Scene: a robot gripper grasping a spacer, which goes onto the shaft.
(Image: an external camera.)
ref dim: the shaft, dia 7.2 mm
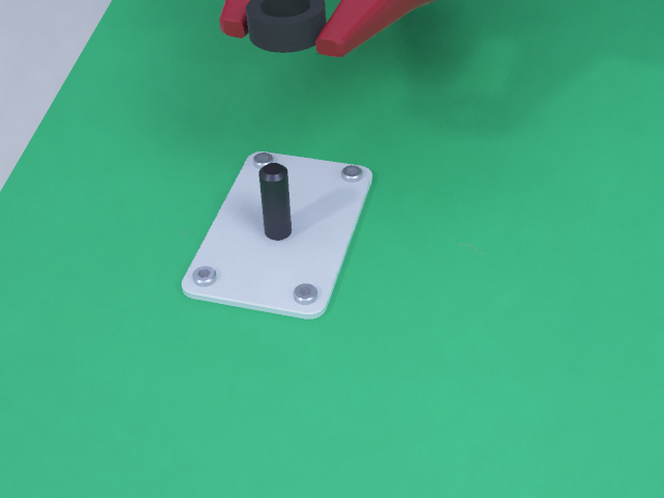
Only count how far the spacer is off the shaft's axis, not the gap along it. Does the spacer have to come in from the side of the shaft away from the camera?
Yes
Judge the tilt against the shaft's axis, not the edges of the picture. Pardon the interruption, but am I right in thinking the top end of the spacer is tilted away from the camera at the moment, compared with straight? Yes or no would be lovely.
Yes
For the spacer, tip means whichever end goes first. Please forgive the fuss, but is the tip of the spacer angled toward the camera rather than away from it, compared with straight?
Yes
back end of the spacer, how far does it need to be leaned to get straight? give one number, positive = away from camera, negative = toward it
-3°
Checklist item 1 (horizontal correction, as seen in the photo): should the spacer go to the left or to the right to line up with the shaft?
Left
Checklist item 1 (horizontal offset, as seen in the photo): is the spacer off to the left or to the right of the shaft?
Right
